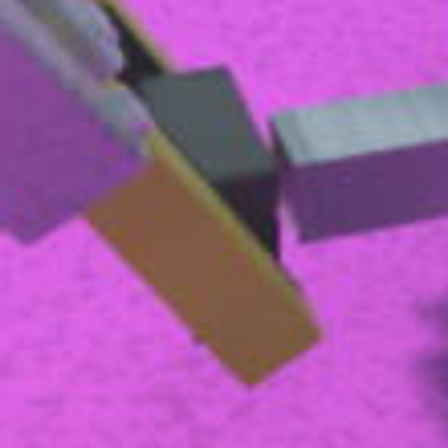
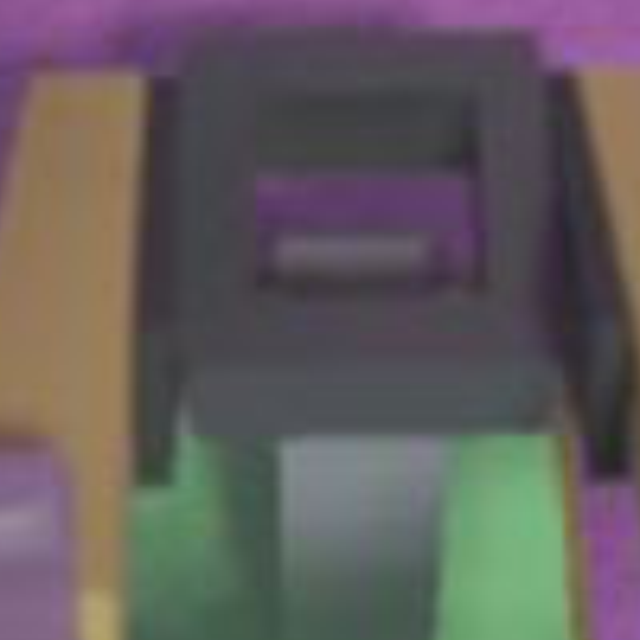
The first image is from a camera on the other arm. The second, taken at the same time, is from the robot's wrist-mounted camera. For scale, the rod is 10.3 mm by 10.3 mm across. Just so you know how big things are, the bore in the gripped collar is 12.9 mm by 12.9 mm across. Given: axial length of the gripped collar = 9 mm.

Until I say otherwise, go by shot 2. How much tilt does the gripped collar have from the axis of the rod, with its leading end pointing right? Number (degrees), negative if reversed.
0

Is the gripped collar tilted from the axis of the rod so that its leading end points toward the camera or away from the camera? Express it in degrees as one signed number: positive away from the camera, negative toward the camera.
0

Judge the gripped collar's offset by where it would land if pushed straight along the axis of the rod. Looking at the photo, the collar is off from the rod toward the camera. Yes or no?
No

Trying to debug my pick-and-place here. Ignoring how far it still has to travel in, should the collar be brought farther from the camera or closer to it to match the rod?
Closer
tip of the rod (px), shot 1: [283, 178]
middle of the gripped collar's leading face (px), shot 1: [255, 195]
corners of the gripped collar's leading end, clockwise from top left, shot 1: [226, 60], [278, 166], [284, 332], [234, 220]
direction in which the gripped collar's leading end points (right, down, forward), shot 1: [0.93, -0.17, 0.32]
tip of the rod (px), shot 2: [365, 317]
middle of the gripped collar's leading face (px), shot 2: [364, 271]
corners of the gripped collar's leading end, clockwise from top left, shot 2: [186, 117], [530, 111], [557, 437], [184, 444]
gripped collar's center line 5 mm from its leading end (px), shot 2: [365, 230]
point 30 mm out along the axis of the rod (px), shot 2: [372, 47]
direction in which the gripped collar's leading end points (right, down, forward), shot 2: [0.02, 0.65, 0.76]
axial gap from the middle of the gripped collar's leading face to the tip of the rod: 3.1 mm
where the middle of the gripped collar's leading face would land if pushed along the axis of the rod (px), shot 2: [363, 295]
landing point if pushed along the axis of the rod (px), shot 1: [283, 189]

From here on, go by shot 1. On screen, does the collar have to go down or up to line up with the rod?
Up

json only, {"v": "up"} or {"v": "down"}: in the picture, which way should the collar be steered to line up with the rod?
{"v": "up"}
